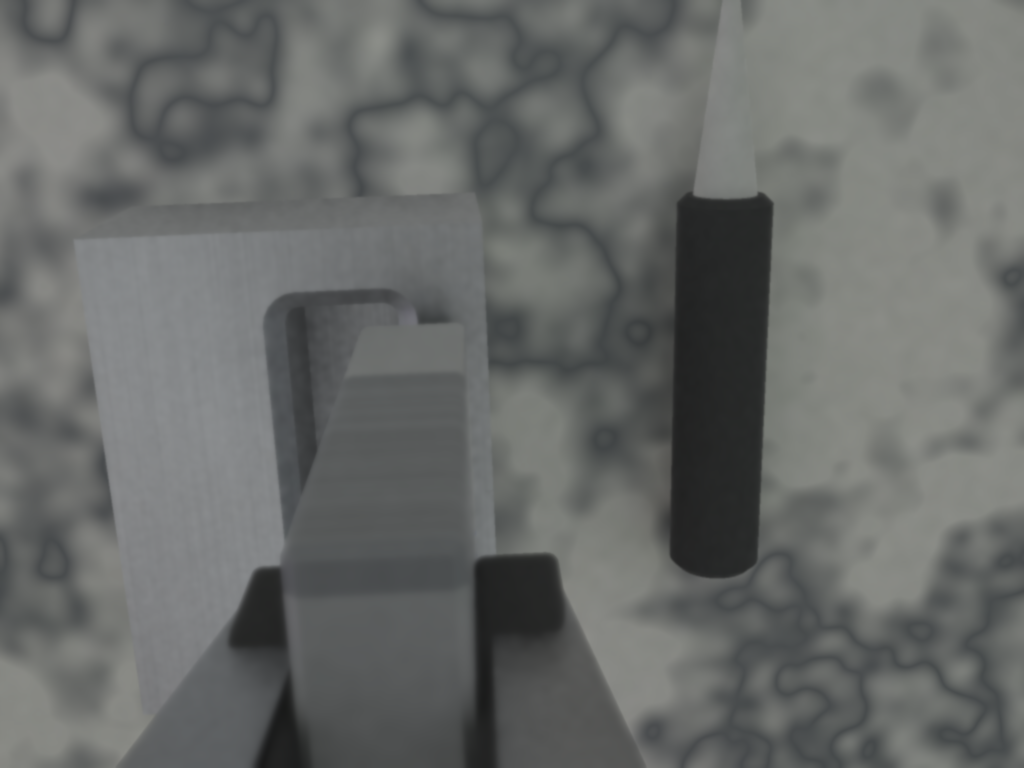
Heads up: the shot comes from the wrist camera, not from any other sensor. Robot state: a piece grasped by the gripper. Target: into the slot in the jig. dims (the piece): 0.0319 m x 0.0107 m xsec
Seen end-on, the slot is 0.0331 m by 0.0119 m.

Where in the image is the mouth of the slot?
[351, 458]
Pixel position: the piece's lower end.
[421, 470]
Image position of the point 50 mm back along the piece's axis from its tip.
[393, 751]
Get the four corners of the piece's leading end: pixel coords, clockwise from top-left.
[367, 332], [458, 328], [471, 598], [387, 603]
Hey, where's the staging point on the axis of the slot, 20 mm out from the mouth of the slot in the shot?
[336, 535]
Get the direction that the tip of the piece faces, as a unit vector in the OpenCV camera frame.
[-0.05, -0.29, 0.96]
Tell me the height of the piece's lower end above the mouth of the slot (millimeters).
4.0 mm
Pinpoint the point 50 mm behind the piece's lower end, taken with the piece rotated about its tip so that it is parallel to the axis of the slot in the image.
[412, 753]
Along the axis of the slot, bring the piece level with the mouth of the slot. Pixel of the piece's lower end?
[422, 457]
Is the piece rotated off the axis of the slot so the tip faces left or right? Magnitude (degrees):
Right, 1°
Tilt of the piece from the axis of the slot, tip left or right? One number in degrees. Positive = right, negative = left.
1
